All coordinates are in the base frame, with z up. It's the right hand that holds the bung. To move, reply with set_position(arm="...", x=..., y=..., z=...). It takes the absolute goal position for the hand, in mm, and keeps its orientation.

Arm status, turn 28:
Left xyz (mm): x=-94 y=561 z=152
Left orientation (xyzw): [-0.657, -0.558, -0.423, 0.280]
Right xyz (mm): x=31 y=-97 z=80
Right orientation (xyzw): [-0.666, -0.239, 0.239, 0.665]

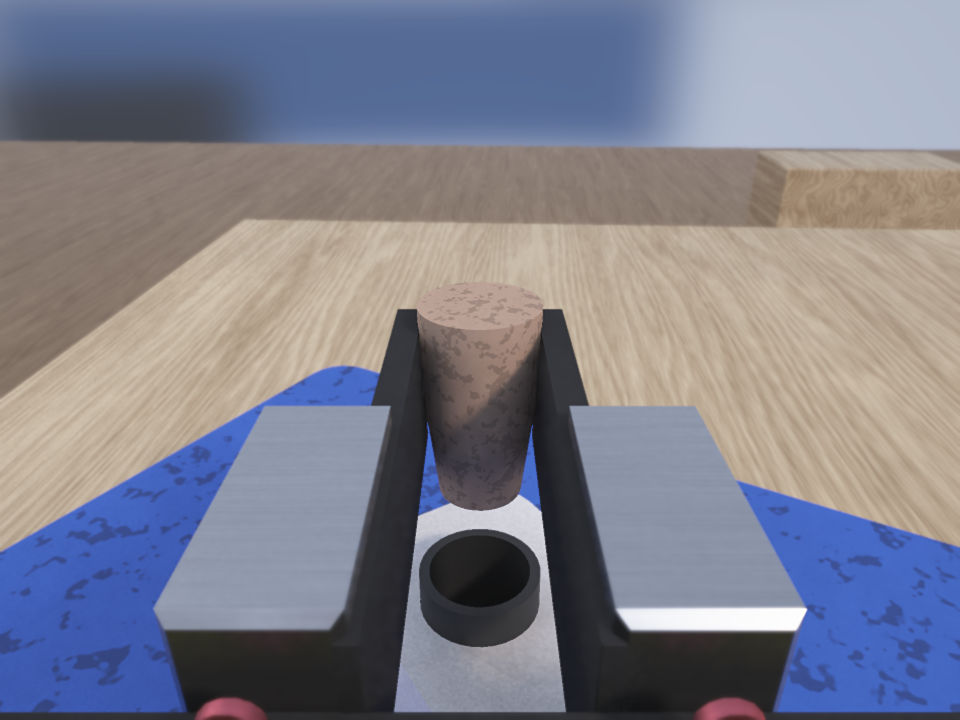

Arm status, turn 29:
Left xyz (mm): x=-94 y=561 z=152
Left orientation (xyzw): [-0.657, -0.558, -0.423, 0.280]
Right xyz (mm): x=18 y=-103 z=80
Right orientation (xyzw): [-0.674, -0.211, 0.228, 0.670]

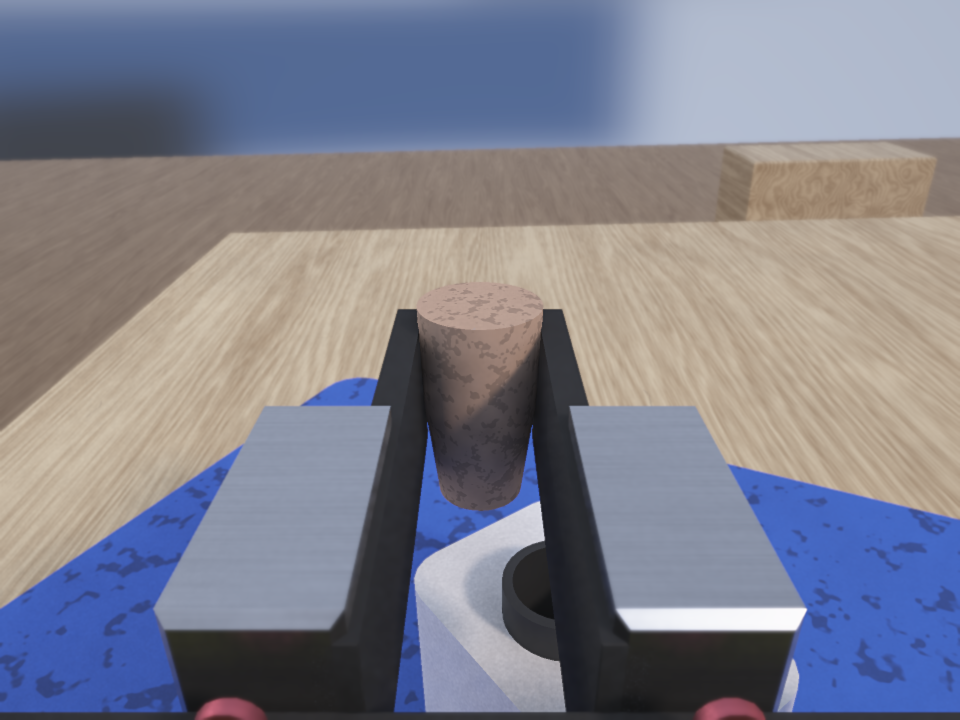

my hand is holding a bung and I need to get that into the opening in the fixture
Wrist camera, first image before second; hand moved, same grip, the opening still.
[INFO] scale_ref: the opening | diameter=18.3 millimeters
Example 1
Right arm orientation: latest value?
[-0.674, -0.211, 0.228, 0.670]
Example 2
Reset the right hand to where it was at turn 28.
set_position(arm="right", x=31, y=-97, z=80)
